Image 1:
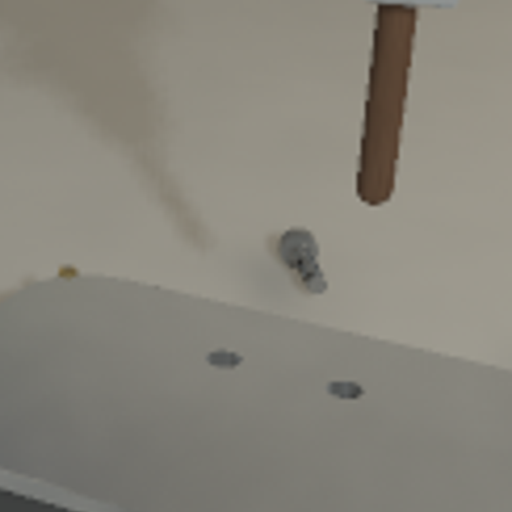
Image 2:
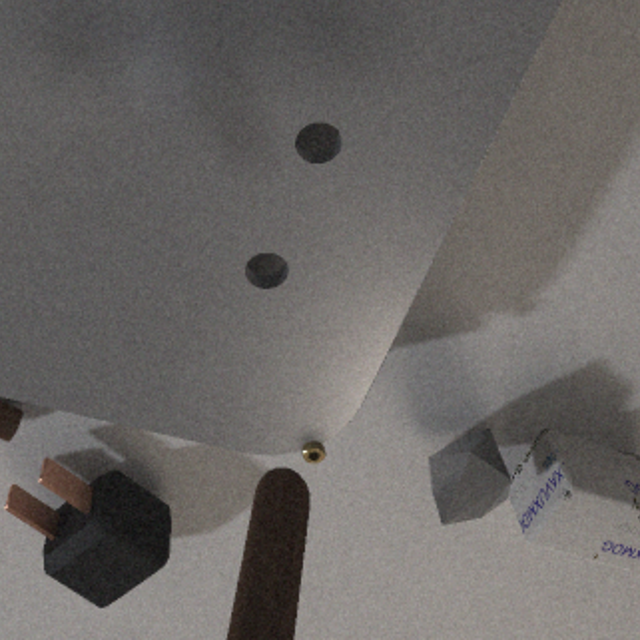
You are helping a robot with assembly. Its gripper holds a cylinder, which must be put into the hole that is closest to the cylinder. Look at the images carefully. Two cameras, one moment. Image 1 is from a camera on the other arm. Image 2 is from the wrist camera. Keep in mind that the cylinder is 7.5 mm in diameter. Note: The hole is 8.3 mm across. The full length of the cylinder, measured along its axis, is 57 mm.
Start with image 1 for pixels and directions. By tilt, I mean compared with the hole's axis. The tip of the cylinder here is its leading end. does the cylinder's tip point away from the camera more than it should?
yes
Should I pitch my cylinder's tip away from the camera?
No.
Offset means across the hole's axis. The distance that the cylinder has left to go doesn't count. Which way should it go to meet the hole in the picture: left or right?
Left
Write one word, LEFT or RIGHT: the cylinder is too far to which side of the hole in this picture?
RIGHT
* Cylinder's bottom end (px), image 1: (372, 202)
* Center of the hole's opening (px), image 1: (345, 389)
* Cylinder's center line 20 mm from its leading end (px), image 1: (384, 115)
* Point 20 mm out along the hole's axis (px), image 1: (355, 305)
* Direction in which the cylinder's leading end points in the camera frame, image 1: [-0.01, 0.77, 0.64]
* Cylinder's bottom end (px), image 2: (286, 475)
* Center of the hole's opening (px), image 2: (266, 270)
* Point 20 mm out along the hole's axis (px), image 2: (274, 348)
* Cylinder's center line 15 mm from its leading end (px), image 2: (269, 580)
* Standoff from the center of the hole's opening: 43 mm
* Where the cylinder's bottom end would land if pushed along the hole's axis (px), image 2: (266, 275)
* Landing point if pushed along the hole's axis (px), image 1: (350, 390)
